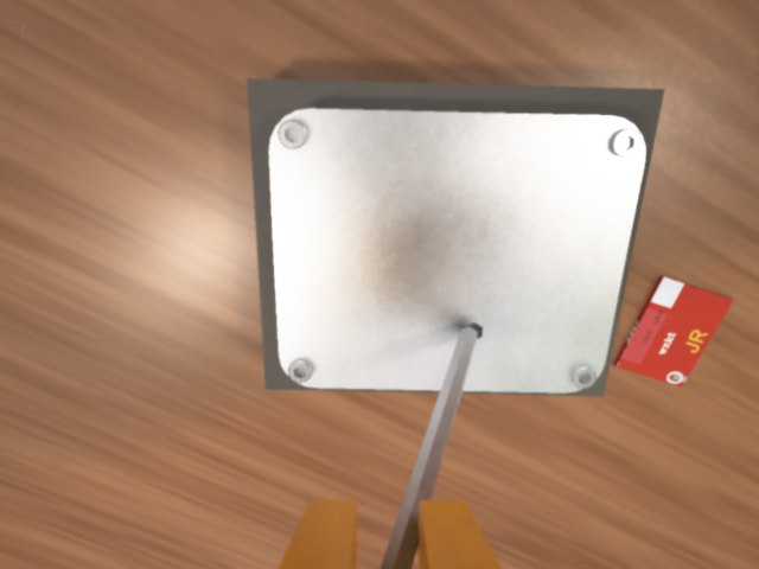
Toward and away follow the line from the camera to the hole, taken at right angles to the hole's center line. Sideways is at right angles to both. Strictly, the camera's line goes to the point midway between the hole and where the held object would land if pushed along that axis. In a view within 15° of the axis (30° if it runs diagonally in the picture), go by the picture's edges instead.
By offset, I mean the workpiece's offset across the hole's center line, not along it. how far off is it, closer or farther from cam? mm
closer, 1.3 mm
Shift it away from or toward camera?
Away
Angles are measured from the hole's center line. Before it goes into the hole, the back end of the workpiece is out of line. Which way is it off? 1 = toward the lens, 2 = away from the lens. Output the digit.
2
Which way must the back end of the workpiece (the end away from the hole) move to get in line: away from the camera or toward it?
Toward it
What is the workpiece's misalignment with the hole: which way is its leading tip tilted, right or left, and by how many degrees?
Right, 23 degrees
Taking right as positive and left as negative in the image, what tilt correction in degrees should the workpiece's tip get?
-23°
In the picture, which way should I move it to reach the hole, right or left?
right
